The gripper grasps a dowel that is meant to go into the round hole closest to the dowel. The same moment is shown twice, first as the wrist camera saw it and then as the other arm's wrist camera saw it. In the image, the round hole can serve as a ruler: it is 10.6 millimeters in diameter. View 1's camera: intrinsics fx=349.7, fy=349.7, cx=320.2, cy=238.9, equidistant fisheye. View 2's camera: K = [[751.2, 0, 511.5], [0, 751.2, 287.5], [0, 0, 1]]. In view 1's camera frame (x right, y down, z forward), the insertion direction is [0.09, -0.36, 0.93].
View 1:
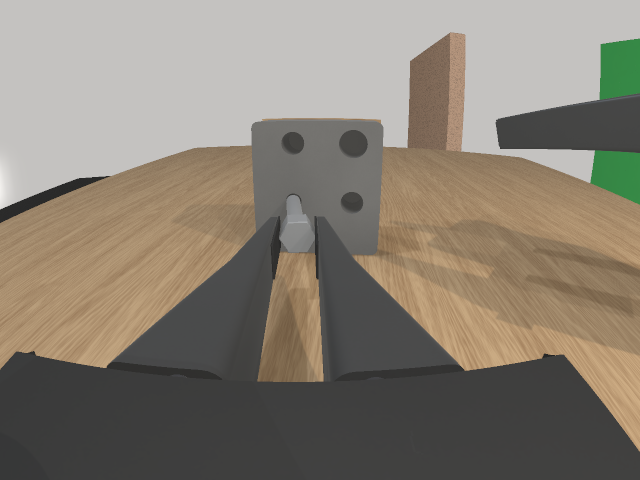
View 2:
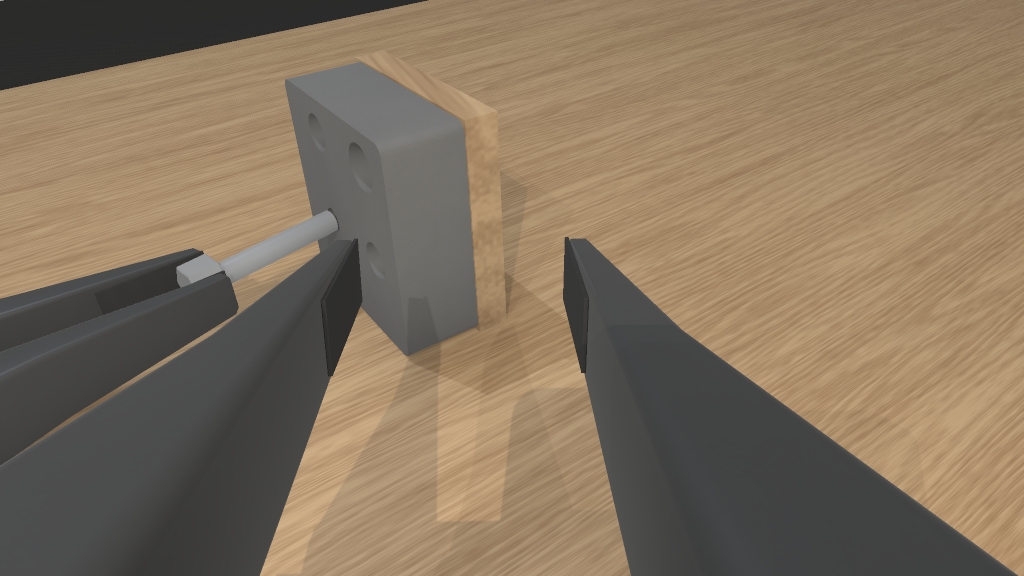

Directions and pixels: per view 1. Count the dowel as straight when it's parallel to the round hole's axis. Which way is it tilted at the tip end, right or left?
left

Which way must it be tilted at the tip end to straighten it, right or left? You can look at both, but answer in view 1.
right

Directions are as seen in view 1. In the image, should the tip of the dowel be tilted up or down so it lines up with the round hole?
down

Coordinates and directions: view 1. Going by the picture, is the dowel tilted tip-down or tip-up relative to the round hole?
tip-up
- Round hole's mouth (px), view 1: (293, 201)
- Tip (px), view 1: (293, 201)
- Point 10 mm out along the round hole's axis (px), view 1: (291, 205)
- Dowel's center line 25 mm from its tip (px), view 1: (294, 213)
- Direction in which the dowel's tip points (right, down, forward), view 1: [-0.11, -0.38, 0.92]
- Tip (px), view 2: (331, 220)
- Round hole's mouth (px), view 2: (333, 220)
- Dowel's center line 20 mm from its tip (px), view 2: (289, 241)
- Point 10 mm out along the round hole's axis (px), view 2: (310, 227)
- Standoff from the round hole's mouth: 1.1 mm
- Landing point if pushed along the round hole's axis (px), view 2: (333, 219)
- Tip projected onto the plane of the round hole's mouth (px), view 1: (293, 201)

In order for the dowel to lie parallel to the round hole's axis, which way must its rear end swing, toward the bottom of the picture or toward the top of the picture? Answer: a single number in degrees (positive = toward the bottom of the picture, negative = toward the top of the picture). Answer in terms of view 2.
-7

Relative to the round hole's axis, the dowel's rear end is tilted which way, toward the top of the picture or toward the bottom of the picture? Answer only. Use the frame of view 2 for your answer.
Down
